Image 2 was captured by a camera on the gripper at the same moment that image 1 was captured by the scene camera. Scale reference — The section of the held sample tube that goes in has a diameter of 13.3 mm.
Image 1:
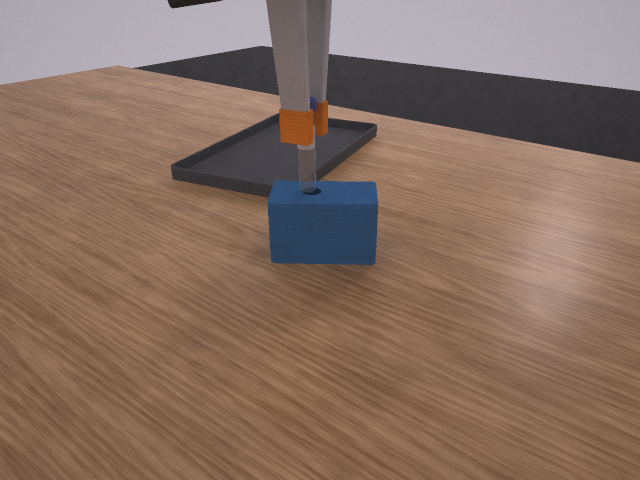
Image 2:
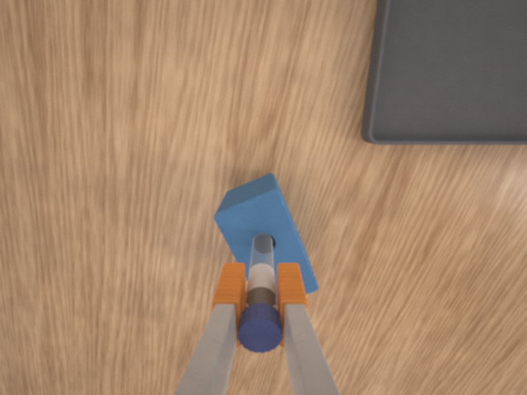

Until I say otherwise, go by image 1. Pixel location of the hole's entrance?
(311, 191)
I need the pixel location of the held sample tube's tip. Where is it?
(307, 189)
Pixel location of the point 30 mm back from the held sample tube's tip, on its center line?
(306, 153)
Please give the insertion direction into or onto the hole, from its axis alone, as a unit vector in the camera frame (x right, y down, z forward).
[0.01, 0.88, 0.47]
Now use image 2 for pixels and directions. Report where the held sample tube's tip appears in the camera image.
(262, 241)
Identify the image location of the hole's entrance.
(264, 244)
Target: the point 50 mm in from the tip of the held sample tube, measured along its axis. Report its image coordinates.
(261, 294)
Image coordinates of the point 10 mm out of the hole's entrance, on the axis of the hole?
(264, 251)
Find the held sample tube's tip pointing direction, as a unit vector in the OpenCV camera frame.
[0.00, -0.31, 0.95]
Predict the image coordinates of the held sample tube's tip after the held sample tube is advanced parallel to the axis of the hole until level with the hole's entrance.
(262, 240)
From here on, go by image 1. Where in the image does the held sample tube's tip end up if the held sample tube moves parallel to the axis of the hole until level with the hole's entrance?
(307, 191)
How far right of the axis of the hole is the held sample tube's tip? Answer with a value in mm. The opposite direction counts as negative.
-3.3
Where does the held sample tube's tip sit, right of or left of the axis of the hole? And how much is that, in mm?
left, 3.3 mm
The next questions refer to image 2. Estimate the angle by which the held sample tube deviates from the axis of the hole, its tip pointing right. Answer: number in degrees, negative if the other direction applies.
1
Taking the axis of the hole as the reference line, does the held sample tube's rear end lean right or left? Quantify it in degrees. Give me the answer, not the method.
left, 1°
